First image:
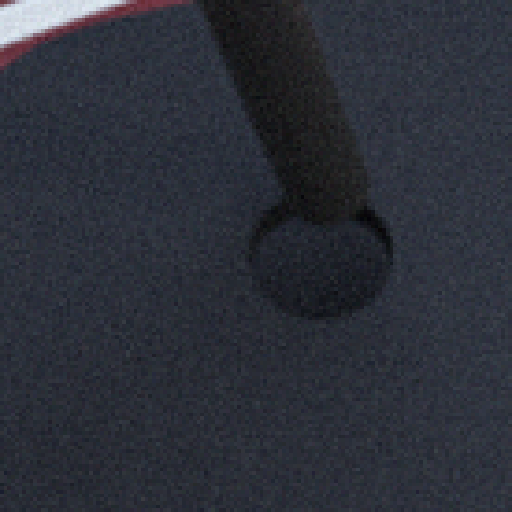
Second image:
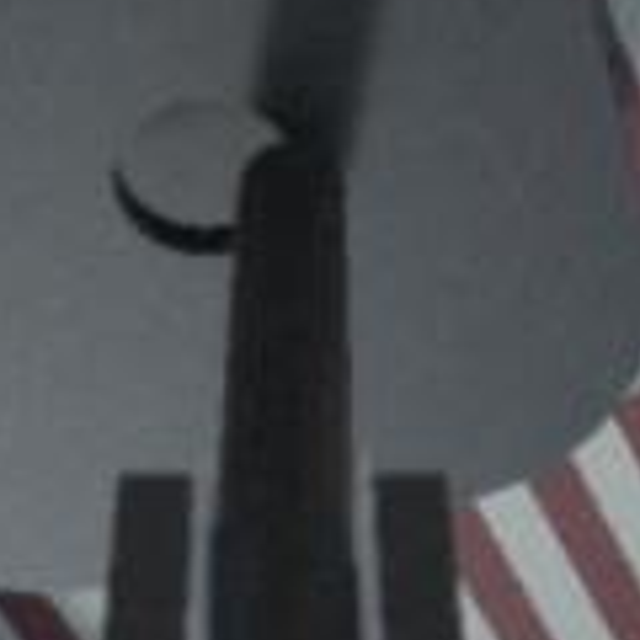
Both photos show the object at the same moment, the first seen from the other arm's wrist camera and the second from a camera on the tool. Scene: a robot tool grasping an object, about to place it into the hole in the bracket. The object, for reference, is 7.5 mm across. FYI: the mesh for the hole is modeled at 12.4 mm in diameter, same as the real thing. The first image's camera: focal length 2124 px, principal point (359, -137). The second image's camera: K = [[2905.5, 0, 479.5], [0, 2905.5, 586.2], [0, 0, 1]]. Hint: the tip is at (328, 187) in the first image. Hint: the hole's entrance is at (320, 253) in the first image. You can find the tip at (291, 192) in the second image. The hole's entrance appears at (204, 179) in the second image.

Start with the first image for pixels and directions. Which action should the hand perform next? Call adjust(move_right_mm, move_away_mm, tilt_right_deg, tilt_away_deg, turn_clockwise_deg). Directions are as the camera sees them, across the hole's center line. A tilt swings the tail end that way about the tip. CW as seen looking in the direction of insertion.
adjust(-0.8, -5.9, 11, 0, 0)
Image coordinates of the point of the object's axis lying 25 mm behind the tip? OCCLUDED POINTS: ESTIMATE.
(262, 28)
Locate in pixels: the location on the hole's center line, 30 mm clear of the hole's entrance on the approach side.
(314, 58)
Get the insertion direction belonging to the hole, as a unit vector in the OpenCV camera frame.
[0.00, 0.63, 0.78]
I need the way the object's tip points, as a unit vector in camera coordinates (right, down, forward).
[0.19, 0.61, 0.77]
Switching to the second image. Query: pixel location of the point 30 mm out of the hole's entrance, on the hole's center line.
(195, 441)
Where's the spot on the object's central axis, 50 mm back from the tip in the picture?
(285, 526)
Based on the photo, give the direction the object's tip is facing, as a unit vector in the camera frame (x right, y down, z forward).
[-0.05, -0.47, 0.88]
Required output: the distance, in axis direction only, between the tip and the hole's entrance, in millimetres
1 mm
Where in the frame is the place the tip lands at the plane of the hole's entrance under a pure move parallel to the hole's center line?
(291, 185)
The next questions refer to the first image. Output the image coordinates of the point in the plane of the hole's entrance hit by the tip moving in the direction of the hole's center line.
(328, 192)
